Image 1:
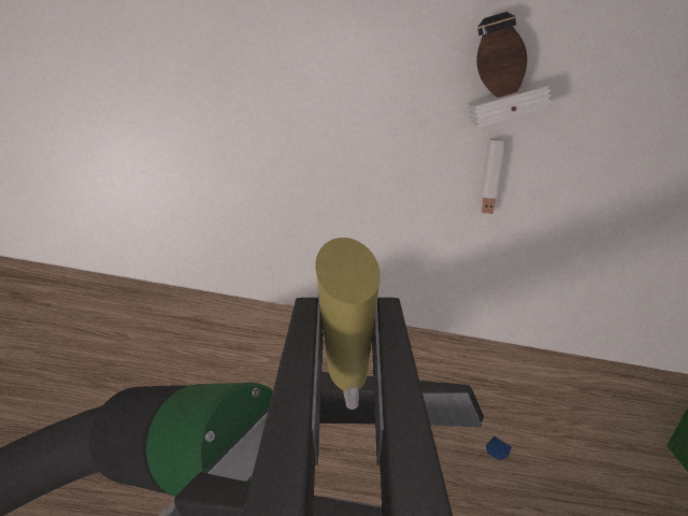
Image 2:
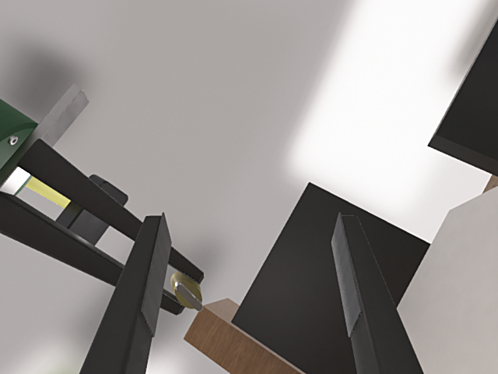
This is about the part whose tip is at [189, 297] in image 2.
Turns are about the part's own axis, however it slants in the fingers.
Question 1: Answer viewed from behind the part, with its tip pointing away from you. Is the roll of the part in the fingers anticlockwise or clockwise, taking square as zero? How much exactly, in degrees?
Anticlockwise, 12 degrees
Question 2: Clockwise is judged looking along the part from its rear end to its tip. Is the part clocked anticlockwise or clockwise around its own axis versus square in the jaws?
Anticlockwise
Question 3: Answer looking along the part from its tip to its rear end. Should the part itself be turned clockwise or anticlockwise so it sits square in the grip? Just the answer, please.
Anticlockwise
